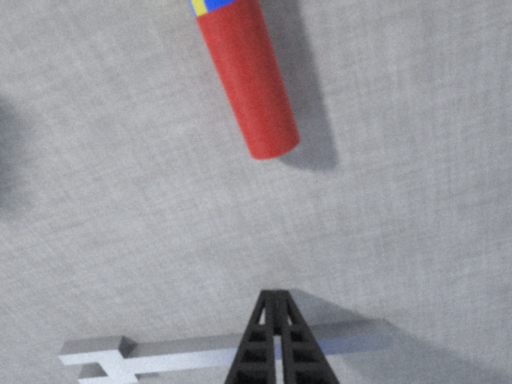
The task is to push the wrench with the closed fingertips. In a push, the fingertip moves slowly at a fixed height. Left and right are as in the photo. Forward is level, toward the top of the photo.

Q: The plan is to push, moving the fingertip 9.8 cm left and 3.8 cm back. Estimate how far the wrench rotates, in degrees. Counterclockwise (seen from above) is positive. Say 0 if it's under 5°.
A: 0

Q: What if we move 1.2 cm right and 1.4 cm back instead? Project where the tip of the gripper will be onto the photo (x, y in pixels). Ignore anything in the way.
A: (298, 315)
